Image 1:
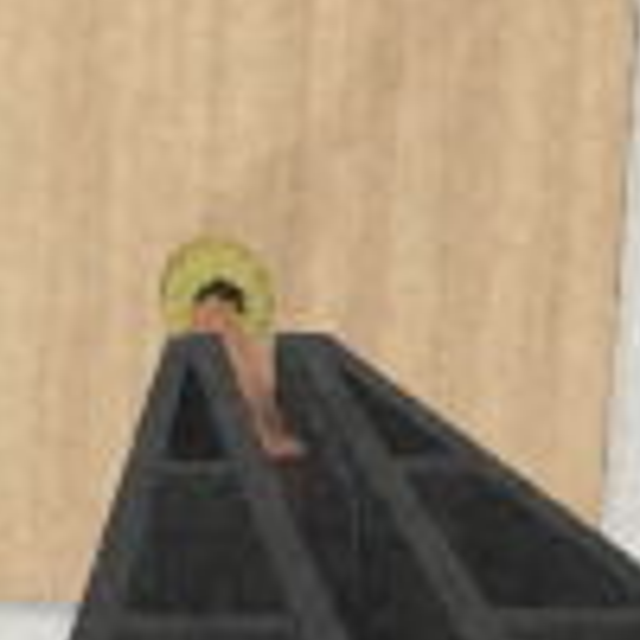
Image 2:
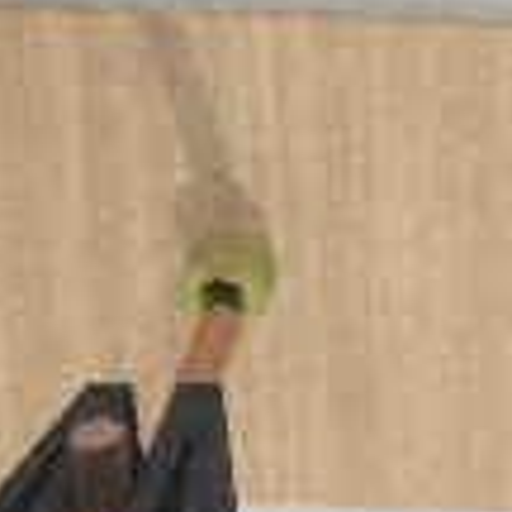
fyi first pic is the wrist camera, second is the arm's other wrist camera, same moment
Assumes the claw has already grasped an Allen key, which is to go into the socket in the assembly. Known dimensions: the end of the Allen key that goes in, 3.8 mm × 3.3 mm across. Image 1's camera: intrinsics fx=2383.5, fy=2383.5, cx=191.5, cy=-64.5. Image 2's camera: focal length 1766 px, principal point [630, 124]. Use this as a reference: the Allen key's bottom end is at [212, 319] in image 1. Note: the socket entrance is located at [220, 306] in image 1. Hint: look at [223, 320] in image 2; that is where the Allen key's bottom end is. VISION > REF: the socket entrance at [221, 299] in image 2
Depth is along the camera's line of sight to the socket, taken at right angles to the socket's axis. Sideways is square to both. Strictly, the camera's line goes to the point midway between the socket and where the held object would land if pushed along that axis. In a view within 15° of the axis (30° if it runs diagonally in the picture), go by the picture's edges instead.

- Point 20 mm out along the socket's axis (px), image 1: [251, 386]
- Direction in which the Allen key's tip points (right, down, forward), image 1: [-0.09, -0.11, 0.99]
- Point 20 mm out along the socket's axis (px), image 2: [168, 428]
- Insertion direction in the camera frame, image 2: [0.00, -0.42, 0.91]
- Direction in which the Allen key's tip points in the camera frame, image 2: [0.01, -0.42, 0.91]
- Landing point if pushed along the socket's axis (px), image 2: [231, 299]
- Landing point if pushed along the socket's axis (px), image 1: [207, 306]
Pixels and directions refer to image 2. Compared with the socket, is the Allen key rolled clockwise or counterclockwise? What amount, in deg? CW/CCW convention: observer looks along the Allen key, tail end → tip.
Unclear from this view: probably between 2 deg clockwise and 28 deg counterclockwise. I'd look again from closer, or from another side.
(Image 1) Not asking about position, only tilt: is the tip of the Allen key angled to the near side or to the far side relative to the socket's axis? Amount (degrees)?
Hard to tell from this view: probably between 27 deg to the near side and 8 deg to the far side. I'd look again from closer, or from another side.
